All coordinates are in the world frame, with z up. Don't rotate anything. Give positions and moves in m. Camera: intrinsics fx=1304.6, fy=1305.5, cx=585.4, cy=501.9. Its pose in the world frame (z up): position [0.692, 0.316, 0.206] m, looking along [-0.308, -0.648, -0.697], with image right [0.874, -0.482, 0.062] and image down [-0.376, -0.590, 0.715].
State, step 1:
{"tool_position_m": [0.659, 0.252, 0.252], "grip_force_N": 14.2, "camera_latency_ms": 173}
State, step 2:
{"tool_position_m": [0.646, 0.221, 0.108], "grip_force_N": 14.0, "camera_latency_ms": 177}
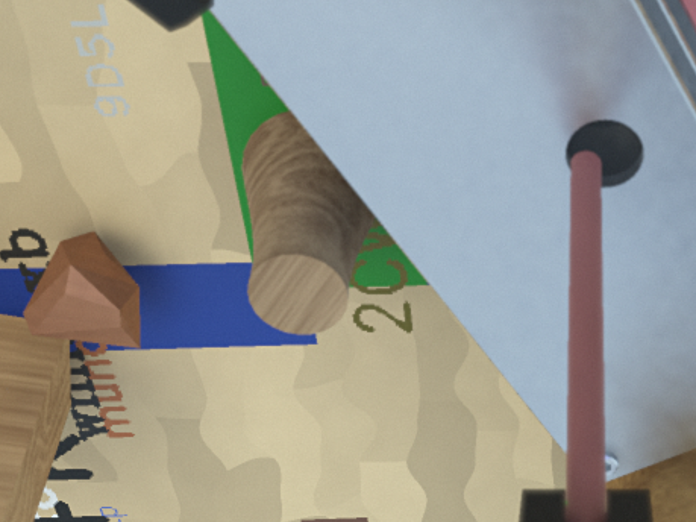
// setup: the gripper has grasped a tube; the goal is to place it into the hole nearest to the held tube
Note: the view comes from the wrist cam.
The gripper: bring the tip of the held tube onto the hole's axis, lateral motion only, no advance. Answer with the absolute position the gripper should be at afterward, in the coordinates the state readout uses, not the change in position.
[0.649, 0.220, 0.108]
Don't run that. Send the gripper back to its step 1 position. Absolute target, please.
[0.659, 0.252, 0.252]
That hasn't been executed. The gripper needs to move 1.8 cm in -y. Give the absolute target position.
[0.646, 0.203, 0.108]
